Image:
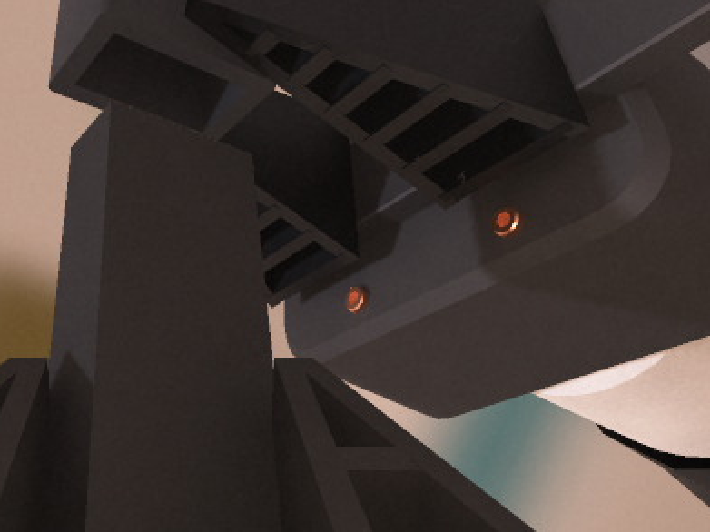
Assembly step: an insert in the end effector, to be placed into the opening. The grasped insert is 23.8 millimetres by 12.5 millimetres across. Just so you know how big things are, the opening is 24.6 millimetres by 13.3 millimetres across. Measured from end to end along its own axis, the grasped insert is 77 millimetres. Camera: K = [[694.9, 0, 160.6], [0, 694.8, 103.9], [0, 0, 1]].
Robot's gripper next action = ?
It's lined up and straight, so slide it straight in.

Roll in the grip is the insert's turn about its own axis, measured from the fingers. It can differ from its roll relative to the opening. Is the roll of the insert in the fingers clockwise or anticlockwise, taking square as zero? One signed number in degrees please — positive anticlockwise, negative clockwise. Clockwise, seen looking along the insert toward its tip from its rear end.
-31

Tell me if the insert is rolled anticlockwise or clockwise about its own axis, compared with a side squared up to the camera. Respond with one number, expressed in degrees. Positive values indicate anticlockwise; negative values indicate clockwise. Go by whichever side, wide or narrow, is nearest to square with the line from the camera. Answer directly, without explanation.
-31

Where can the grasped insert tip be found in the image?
(162, 144)

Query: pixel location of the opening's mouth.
(162, 87)

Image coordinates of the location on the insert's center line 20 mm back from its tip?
(162, 266)

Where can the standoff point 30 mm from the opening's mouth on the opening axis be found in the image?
(163, 258)

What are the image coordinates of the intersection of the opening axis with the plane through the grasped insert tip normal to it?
(162, 143)

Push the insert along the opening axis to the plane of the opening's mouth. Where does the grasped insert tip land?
(161, 88)

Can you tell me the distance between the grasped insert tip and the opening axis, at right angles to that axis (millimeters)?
0.3 mm
